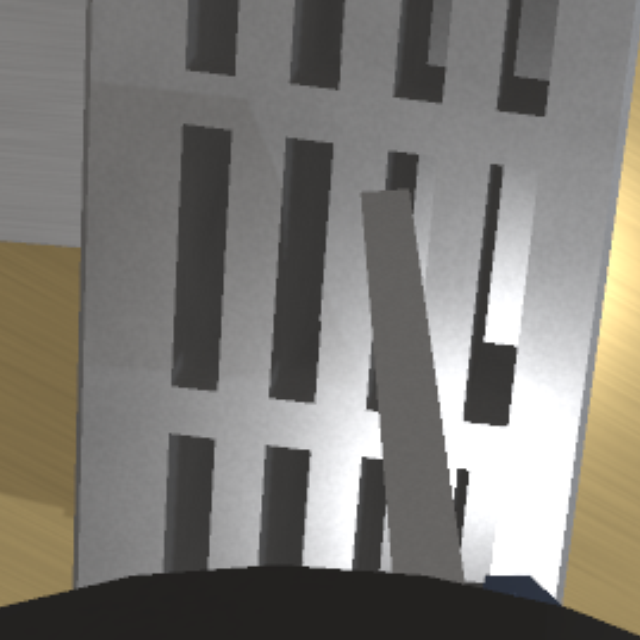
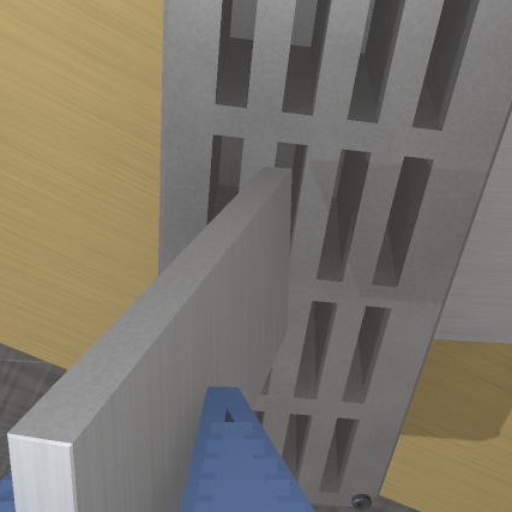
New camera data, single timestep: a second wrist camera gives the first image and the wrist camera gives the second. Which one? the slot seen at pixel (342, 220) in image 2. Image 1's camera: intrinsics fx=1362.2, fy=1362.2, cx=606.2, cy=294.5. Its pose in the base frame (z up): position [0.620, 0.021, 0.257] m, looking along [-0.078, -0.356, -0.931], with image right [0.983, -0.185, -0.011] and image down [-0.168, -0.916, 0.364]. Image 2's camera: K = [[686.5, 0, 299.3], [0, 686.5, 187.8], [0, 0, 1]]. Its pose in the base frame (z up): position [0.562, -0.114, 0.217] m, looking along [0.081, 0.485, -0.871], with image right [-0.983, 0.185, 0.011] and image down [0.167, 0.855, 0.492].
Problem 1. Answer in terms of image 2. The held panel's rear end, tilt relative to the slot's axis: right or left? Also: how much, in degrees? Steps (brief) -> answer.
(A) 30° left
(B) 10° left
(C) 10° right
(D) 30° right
Tip at [276, 250]
50 mm back along its center line: [195, 383]
If it were straight, that would be at [266, 472]
The difference has a component of 63.9 px left
At about 7.12 px/mm, that's 63.9 / 7.12 = 9.0 mm
Its rear end leans asin(9.0 / 50) = 10° that way, so its tip points right
Final answer: B
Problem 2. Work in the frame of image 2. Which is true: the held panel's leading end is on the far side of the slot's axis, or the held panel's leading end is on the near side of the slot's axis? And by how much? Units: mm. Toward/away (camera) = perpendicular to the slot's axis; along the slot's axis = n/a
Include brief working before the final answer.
Image 2: tip at [276, 250], slot at [342, 220]
Image 1: tip at [393, 314], slot at [300, 274]
Let g be the gap along the axis, d the offset away from image 2's camera, and s the offset to the right in image 2
s ≈ -14.1 mm
In image 2 it looks 5.2 mm out along the axis: 0.6 g + 0.79 d + 0.06 s = 5.2
In image 1 it looks -3.1 mm out along the axis: 0.34 g - 0.71 d + 0.62 s = -3.1
Solving: g = 12.6 mm, d = -1.9 mm
Final answer: 1.9 mm to the near side
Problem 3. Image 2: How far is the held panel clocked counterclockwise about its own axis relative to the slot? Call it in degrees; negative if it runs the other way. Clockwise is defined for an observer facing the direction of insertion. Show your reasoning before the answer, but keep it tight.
Across its tip, its midline runs from [263, 249] to [290, 252]
Matched to the slot, that would run from [263, 247] to [289, 253]
So it's rolled about 8° counterclockwise
Final answer: 8
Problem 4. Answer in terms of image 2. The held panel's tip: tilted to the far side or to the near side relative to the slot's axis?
far side
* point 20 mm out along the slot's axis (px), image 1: [264, 319]
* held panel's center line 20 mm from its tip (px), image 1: [404, 415]
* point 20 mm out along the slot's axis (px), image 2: [347, 281]
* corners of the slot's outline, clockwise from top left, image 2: [341, 149], [371, 152], [342, 282], [316, 279]
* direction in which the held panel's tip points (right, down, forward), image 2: [0.19, -0.28, 0.94]
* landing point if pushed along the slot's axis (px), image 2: [278, 214]
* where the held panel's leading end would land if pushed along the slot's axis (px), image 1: [407, 286]
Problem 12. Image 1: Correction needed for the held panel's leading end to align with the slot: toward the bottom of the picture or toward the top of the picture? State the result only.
up
